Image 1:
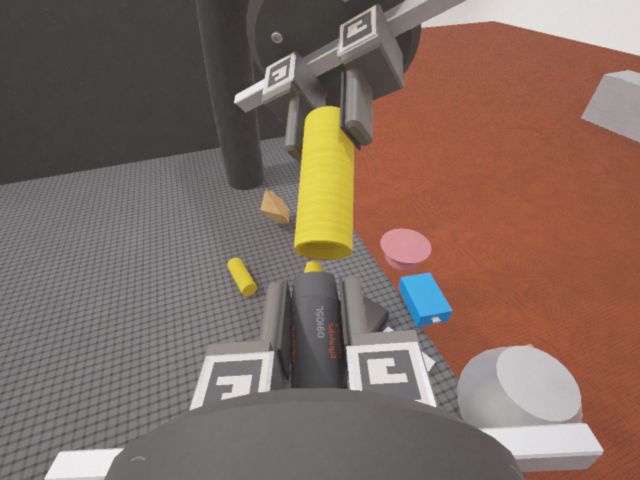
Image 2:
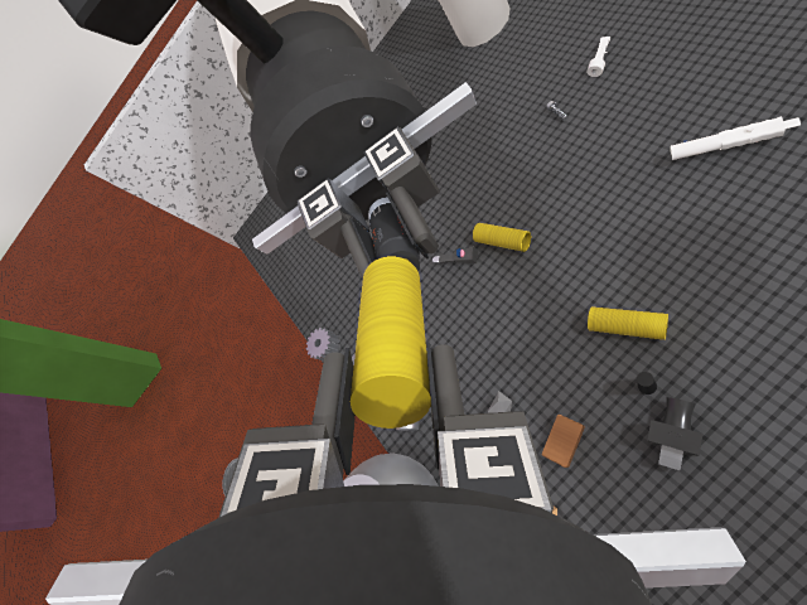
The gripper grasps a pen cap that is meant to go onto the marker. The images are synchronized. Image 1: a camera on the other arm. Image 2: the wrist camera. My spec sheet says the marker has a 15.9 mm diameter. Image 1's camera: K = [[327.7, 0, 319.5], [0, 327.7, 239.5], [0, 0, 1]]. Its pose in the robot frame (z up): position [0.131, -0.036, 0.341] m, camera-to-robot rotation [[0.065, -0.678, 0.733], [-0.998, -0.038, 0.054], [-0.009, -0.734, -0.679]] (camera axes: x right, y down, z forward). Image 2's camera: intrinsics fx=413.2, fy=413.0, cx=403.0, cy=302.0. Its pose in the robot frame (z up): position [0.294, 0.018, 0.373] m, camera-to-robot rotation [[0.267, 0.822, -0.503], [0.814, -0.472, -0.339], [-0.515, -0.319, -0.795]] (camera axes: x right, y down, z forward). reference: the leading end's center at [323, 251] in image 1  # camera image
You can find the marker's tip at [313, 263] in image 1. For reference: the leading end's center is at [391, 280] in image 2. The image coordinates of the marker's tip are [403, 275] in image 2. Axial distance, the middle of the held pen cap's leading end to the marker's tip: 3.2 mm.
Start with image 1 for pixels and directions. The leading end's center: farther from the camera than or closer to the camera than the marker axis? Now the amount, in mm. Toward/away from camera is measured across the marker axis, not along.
closer, 3.1 mm
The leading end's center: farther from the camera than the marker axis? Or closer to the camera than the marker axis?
closer
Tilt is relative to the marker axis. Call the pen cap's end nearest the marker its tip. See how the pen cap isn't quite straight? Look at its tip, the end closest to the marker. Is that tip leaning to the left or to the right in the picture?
Left
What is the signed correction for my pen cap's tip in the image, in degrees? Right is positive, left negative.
6°
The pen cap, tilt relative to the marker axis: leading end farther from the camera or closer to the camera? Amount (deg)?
farther, 4°
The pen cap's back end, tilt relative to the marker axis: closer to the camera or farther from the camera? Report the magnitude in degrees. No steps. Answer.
closer, 4°
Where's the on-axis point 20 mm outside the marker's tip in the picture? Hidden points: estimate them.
[311, 214]
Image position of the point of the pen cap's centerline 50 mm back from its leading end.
[329, 134]
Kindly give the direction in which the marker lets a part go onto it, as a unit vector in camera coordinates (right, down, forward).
[0.05, 0.90, -0.43]
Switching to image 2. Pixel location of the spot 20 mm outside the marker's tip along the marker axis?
[412, 308]
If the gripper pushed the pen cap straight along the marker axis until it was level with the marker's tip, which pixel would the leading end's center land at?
[390, 275]
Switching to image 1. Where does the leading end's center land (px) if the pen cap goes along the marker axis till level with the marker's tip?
[323, 259]
